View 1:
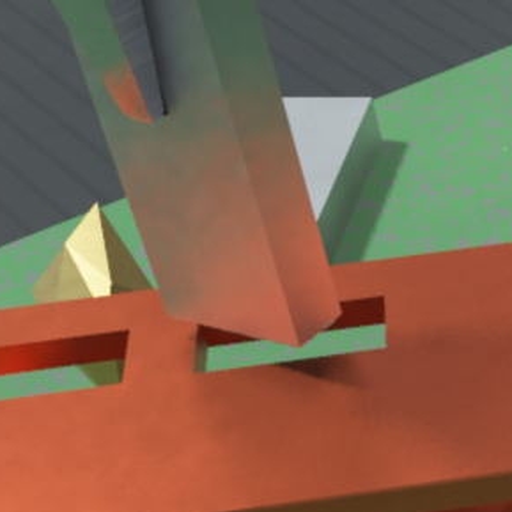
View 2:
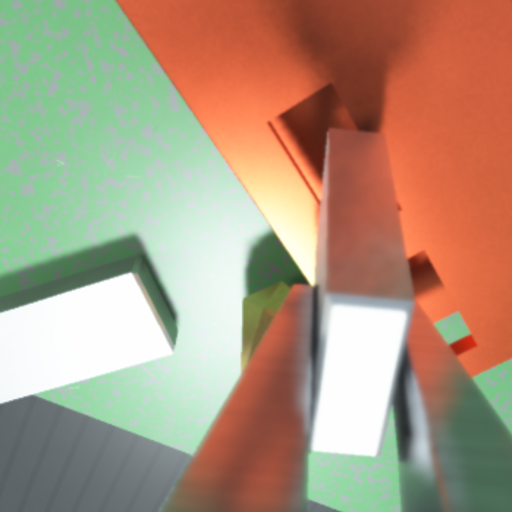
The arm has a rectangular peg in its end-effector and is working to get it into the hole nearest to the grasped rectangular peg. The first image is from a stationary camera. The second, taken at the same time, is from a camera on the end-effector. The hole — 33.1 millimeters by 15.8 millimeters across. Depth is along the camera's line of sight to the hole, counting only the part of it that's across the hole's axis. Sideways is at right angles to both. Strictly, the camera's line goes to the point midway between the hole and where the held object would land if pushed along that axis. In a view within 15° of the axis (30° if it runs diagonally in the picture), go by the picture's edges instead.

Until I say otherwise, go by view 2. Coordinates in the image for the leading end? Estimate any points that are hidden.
x=347, y=193
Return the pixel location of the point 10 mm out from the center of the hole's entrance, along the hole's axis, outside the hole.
x=341, y=184
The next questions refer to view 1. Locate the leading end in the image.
x=256, y=320
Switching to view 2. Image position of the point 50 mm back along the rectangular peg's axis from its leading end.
x=353, y=326
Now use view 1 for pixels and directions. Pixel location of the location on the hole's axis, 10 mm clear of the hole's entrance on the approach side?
x=275, y=286
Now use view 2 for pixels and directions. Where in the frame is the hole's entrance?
x=337, y=168
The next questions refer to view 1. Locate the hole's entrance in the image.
x=290, y=333
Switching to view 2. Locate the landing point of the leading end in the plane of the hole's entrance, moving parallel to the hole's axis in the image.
x=346, y=187
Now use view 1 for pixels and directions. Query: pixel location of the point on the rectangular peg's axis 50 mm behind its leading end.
x=169, y=41
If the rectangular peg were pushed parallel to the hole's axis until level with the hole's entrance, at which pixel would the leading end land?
x=261, y=336
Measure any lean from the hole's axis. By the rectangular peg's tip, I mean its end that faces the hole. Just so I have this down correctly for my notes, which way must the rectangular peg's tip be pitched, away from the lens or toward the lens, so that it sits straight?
Away
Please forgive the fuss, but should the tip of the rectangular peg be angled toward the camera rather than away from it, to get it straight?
No
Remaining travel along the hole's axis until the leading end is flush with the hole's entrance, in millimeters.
3.3 mm
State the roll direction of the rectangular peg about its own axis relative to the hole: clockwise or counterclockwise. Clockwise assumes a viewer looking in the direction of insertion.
clockwise
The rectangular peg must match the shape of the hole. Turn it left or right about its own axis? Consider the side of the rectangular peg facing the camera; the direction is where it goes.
right
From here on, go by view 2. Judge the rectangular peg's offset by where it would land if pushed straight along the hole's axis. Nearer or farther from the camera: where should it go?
nearer
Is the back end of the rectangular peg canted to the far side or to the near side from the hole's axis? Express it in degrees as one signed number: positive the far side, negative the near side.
2
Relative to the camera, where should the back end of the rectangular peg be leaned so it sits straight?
Toward the camera
